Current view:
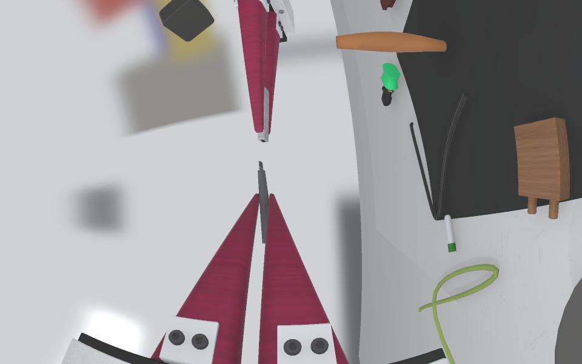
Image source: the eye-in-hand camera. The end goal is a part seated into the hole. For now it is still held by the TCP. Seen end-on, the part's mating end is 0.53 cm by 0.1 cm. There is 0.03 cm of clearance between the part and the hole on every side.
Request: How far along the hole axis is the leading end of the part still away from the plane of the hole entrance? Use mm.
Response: 16 mm
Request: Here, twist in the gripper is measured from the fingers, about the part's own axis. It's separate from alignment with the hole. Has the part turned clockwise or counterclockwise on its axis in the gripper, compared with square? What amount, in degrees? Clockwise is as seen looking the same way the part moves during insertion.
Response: Unclear from this view: probably between 4° clockwise and 55° counterclockwise. A closer look or another angle would help.
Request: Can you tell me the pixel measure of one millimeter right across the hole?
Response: 1.4
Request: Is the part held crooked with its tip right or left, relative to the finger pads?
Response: Left
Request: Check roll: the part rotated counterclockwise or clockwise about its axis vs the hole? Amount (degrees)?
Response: Unclear from this view: probably between 26° clockwise and 33° counterclockwise. I'd look again from closer, or from another side.
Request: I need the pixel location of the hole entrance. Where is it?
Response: (263, 140)
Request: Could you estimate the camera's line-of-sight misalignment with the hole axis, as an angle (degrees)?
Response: 75
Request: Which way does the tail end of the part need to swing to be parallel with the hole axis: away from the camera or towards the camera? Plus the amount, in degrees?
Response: 6° away
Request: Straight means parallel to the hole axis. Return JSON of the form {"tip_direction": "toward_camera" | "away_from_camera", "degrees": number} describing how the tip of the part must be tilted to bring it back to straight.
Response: {"tip_direction": "toward_camera", "degrees": 6}
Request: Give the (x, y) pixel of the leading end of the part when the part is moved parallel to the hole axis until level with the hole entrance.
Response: (260, 139)
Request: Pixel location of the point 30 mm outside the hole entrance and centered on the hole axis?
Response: (263, 183)
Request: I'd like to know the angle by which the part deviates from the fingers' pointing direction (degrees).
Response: 51
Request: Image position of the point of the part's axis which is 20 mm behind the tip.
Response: (263, 191)
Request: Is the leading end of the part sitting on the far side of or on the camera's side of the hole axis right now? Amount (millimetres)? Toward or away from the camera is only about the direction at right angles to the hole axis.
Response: Unclear from this view: probably between 7 mm to the camera's side and 5 mm to the far side. I'd look again from closer, or from another side.
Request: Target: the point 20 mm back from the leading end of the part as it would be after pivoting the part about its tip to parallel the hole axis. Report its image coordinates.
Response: (260, 192)
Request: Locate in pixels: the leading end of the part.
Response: (260, 161)
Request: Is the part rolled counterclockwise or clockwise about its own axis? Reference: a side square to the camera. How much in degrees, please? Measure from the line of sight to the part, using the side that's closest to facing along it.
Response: Can't tell exactly from this view: probably between 22° clockwise and 37° counterclockwise. A closer look or another angle would help.
